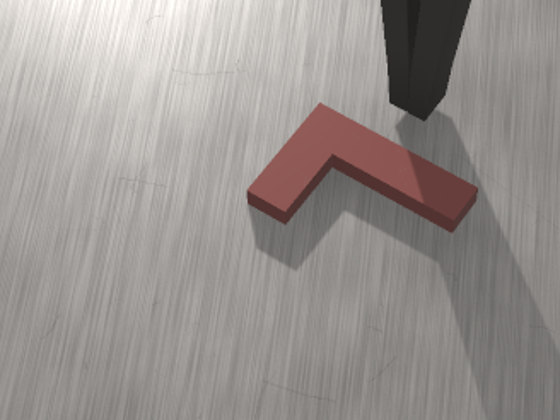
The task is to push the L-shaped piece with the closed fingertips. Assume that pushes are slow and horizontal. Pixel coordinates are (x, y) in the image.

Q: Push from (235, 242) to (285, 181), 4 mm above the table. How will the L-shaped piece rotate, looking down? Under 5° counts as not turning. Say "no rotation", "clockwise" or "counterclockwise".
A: clockwise

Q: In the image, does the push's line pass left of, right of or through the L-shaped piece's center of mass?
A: Left of it

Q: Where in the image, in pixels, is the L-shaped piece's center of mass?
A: (355, 170)

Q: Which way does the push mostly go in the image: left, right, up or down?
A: up
